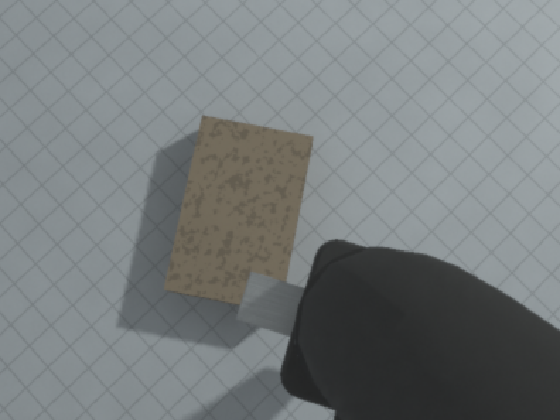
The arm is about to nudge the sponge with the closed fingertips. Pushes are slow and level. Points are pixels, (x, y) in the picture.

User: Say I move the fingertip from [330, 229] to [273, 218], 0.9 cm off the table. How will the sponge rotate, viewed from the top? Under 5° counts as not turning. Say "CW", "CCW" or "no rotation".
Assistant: no rotation
